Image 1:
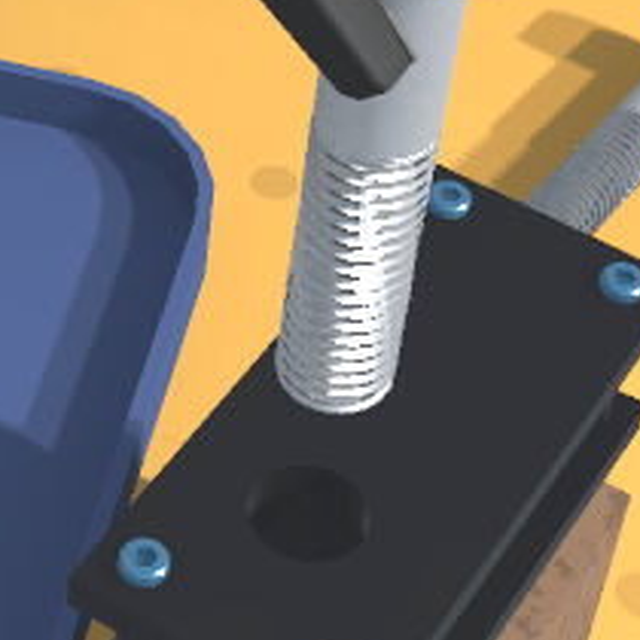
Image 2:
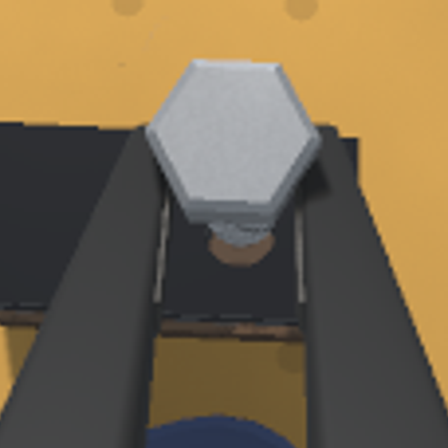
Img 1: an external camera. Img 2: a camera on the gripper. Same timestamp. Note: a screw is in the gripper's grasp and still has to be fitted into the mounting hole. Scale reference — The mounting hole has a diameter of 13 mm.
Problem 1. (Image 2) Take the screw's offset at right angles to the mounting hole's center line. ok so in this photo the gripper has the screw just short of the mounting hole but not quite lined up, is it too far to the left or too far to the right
too far to the right
